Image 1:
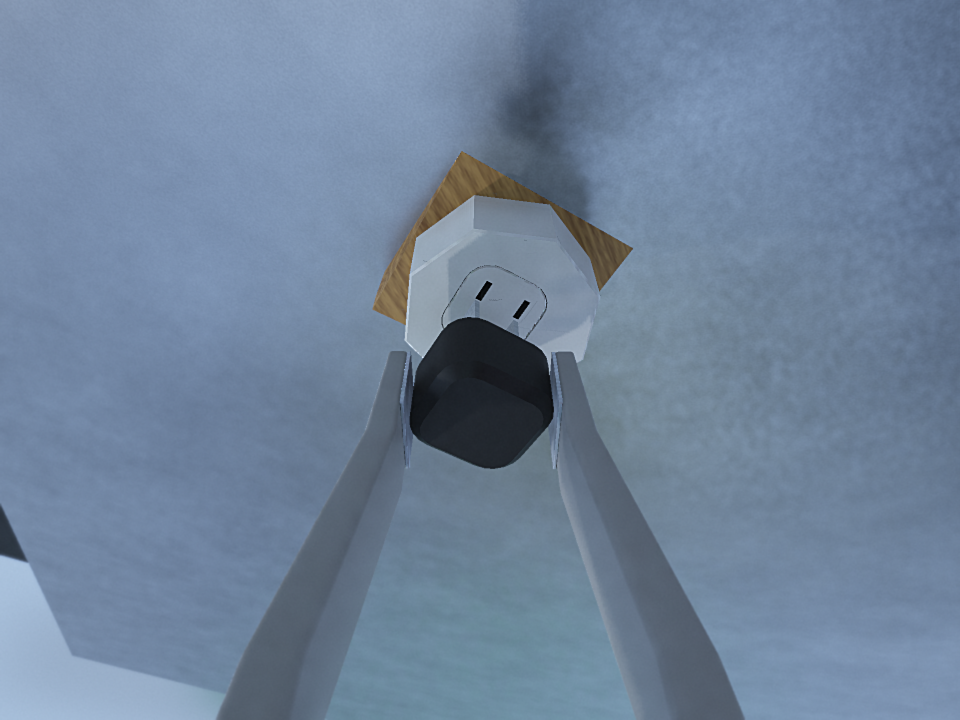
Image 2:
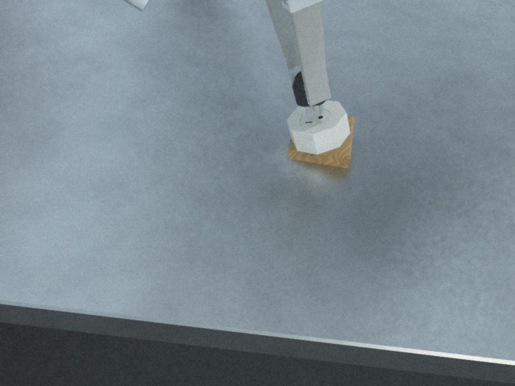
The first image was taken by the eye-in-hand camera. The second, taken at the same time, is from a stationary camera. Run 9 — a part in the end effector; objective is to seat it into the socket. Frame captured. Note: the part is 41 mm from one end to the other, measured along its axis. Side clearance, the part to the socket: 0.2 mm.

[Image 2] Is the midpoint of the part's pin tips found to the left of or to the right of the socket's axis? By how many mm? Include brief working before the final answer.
Tip at (316, 113), socket at (314, 117)
Gap along the axis ≈ 6.6 mm
Pushed straight in, it lands at (317, 118)
Its miss has a component of 2.9 px to the right
Scale that way ≈ 1.04 px/mm
Offset = 2.9 / 1.04 = 2.8 mm
Answer: 2.8 mm right
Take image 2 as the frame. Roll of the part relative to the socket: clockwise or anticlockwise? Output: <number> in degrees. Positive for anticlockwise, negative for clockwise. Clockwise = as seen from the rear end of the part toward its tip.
-1
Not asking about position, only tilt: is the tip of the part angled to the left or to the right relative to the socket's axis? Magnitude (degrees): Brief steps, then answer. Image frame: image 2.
Tip at (316, 113)
10 mm back along its center line: (314, 104)
If it were straight, that would be at (314, 104)
The difference has a component of 0.0 px to the right
At about 1.06 px/mm, that's 0.0 / 1.06 = 0.0 mm
Its rear end leans asin(0.0 / 10) = 0° that way
Answer: 0 deg
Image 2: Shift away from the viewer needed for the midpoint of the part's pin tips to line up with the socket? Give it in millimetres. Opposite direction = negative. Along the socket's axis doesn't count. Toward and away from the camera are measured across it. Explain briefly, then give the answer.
Image 2: tip at (316, 113), socket at (314, 117)
Image 1: tip at (481, 331), socket at (493, 313)
Let g be the gap along the axis, d the offset away from image 2's camera, and s the offset to the right in image 2
s ≈ 2.8 mm
In image 2 it looks 3.9 mm out along the axis: 0.83 g + 0.55 d = 3.9
In image 1 it looks -3.7 mm across the axis (right is positive): 0.95 d - 0.31 s = -3.7
Solving: g = 6.7 mm, d = -3.0 mm
Answer: +3.0
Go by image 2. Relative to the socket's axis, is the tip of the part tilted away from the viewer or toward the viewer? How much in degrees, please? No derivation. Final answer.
0 deg
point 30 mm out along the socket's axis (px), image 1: (495, 375)
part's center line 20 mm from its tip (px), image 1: (481, 373)
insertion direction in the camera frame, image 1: [0.00, -0.59, 0.81]
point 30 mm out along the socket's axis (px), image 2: (308, 91)
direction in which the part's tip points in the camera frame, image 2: [0.26, 0.73, 0.63]
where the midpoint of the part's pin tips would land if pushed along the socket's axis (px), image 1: (481, 318)
